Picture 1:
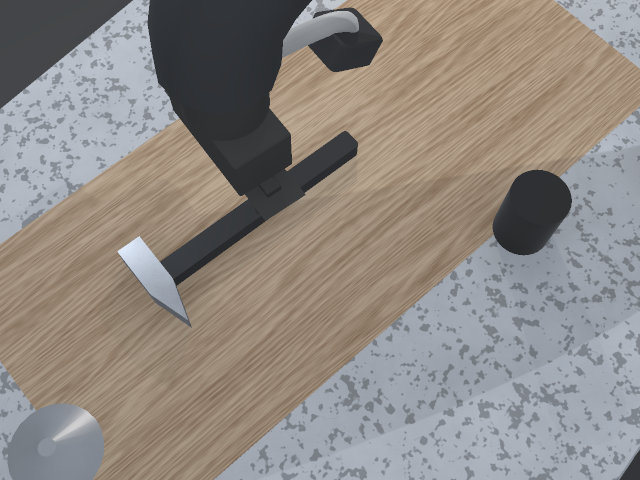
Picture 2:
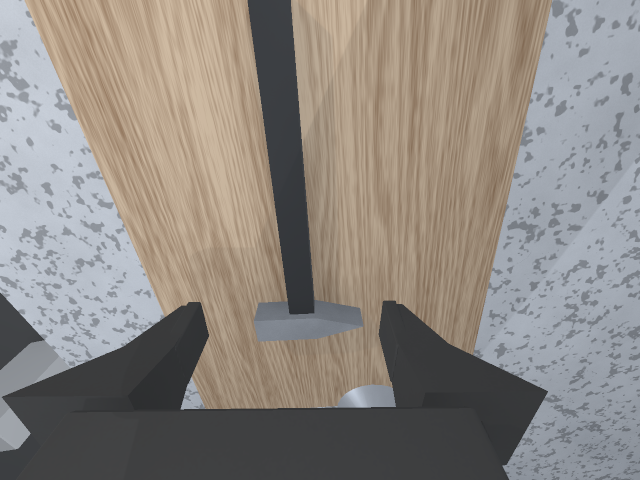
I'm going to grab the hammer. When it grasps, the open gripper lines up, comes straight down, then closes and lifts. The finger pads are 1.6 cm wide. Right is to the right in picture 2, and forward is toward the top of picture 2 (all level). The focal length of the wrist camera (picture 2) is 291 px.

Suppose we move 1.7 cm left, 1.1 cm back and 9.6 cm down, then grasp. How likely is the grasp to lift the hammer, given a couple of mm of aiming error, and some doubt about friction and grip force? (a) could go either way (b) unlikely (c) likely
a

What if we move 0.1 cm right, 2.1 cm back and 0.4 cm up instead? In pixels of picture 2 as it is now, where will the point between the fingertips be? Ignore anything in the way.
(296, 362)

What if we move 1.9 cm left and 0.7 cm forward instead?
(244, 305)

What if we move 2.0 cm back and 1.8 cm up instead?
(292, 391)

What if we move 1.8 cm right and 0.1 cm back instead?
(337, 320)

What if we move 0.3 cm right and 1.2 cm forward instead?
(298, 295)

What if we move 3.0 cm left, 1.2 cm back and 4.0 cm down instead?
(244, 284)

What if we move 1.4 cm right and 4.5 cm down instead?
(324, 260)

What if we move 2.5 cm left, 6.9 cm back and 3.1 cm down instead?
(260, 369)
